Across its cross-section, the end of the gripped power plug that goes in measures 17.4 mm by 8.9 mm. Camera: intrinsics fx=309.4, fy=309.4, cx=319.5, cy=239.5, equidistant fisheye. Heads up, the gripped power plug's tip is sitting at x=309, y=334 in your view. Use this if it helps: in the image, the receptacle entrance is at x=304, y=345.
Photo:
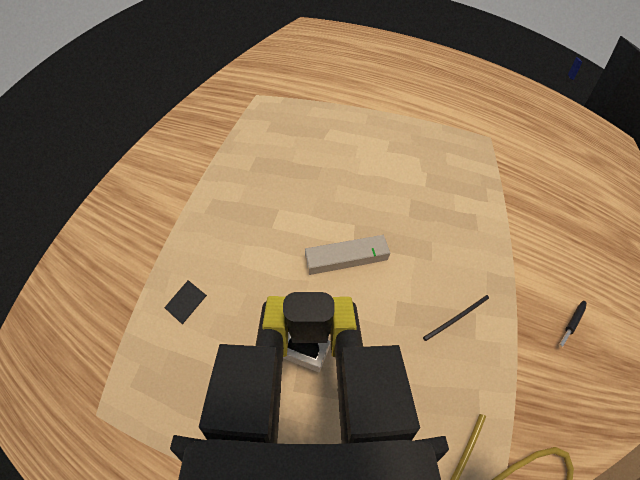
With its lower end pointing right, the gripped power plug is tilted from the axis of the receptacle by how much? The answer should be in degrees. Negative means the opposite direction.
-0.5
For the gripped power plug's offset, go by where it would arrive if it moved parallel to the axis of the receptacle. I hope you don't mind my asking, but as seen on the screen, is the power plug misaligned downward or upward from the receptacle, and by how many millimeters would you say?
Upward, 2.5 mm
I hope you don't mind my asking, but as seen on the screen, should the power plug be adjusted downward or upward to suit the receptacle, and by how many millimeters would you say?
Downward, 2.5 mm
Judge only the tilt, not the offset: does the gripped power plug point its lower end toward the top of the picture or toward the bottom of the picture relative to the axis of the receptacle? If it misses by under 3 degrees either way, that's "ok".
ok
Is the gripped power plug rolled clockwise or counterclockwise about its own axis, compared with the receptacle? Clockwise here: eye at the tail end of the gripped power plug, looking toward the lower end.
counterclockwise
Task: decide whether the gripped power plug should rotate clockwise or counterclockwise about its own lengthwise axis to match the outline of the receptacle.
clockwise
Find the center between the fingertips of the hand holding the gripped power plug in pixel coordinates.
x=309, y=312
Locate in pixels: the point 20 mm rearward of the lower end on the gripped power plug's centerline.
x=309, y=323
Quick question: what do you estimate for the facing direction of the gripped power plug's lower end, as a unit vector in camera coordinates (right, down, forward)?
[-0.02, 0.52, 0.85]
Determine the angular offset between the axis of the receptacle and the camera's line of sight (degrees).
12.4
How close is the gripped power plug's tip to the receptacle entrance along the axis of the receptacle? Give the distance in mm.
Hard to tell from nearly end-on: probably 4 to 22 mm. A look from the side would help.
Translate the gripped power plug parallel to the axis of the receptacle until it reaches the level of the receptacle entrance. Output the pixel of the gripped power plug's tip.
x=310, y=341
